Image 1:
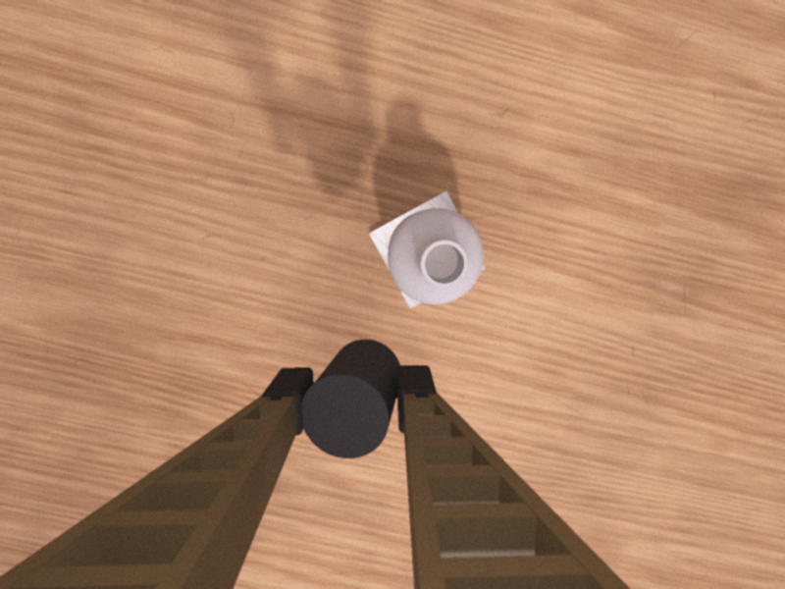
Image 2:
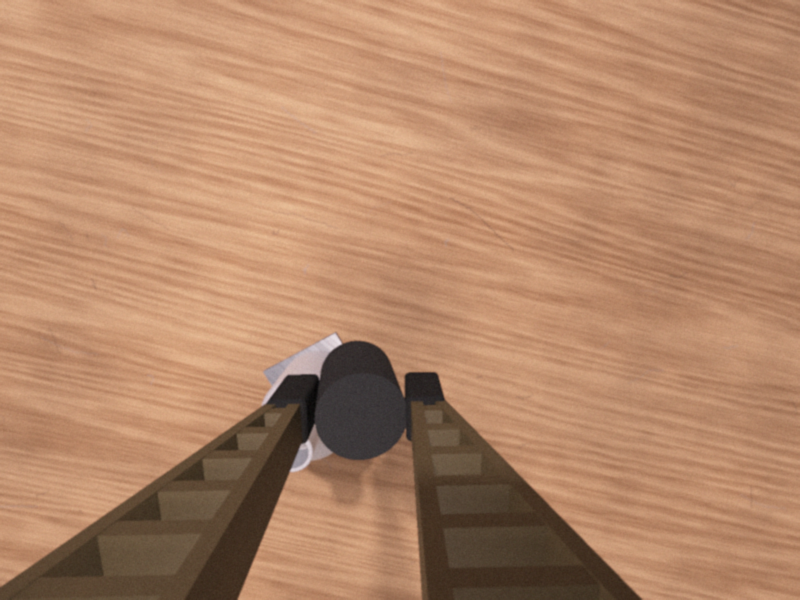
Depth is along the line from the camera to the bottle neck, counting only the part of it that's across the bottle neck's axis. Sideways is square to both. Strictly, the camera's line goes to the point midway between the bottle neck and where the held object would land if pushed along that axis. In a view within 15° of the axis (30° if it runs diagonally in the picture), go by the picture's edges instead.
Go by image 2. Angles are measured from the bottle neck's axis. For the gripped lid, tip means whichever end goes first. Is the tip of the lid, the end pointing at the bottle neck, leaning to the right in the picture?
No
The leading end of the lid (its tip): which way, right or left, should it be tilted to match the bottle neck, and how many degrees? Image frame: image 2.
Right, 6.9°
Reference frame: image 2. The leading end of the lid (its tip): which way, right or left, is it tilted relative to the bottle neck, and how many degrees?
Left, 6.9°
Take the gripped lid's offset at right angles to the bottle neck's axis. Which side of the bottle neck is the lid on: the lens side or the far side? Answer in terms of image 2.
the lens side
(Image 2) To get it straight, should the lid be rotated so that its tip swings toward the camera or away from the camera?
Toward the camera
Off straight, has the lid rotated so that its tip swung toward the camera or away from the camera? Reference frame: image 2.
Away from the camera
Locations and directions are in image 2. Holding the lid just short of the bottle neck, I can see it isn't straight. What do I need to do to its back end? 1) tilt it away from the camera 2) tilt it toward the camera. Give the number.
1
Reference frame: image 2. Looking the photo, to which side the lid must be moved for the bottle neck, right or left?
Left
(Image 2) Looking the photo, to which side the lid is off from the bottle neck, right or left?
Right
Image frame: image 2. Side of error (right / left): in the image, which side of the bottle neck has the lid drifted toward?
Right
